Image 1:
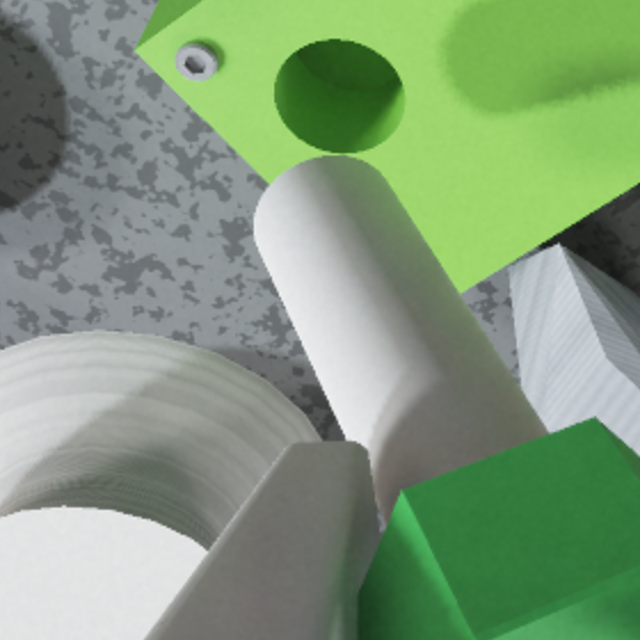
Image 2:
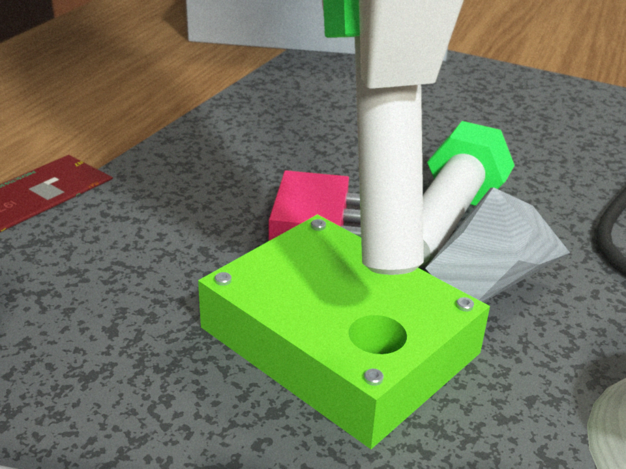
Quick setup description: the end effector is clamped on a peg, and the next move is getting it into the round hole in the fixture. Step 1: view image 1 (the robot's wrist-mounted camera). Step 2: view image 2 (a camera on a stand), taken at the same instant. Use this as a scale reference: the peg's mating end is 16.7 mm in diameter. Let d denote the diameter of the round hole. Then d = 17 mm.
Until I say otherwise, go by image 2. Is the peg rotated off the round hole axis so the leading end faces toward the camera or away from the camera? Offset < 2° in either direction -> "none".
toward

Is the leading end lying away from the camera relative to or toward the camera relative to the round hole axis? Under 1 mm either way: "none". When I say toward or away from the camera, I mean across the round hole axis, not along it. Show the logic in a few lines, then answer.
Image 2: leading end at [392, 268], round hole at [377, 334]
Image 1: leading end at [321, 210], round hole at [340, 97]
Let g be the gap along the axis, d the offset away from image 2's camera, and s the offset to the right in image 2
s ≈ 2.2 mm
In image 2 it looks 18.2 mm out along the axis: 0.75 g + 0.66 d = 18.2
In image 1 it looks 0.5 mm across the axis (right is positive): 1.0 d - 0.08 s = 0.5
Solving: g = 23.7 mm, d = 0.7 mm
Answer: none

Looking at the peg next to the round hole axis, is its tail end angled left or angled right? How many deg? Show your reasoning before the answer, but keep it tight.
Leading end at [392, 268]
30 mm back along its center line: [390, 158]
If it were straight, that would be at [403, 172]
The difference has a component of 15.0 px left
At about 3.9 px/mm, that's 15.0 / 3.9 = 3.8 mm
Its tail end leans asin(3.8 / 30) = 7° that way, so its leading end points right
Answer: left, 7°
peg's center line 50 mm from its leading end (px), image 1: [469, 479]
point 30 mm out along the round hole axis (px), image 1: [313, 224]
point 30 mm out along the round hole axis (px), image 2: [386, 249]
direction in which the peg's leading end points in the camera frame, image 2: [0.04, 0.97, 0.22]
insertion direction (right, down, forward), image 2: [-0.04, 0.83, 0.56]
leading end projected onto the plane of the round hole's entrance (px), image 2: [385, 333]
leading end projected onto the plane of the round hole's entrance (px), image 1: [340, 113]

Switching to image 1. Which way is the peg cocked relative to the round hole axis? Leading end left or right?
left

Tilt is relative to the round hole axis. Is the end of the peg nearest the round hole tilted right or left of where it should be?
left
